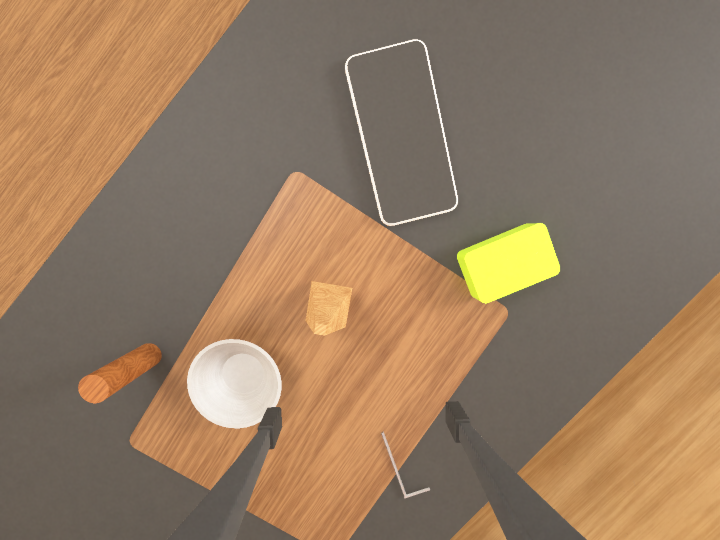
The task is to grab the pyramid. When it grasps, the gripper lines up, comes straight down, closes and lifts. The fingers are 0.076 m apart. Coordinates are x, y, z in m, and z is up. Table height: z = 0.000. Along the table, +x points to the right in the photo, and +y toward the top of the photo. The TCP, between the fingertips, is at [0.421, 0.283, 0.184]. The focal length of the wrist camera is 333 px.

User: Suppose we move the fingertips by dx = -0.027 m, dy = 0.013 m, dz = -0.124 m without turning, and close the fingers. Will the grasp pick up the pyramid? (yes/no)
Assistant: yes

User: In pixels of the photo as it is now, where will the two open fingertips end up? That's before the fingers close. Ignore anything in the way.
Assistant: [281, 319] and [373, 316]
